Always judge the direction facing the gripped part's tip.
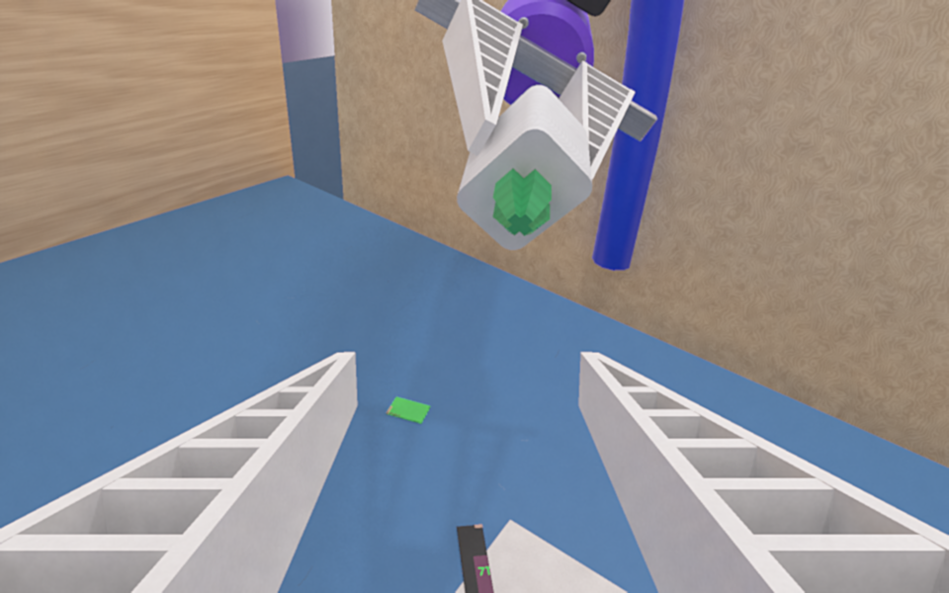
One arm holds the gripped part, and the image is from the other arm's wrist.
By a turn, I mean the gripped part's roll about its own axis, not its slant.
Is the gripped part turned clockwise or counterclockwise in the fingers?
clockwise
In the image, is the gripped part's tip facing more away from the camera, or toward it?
toward
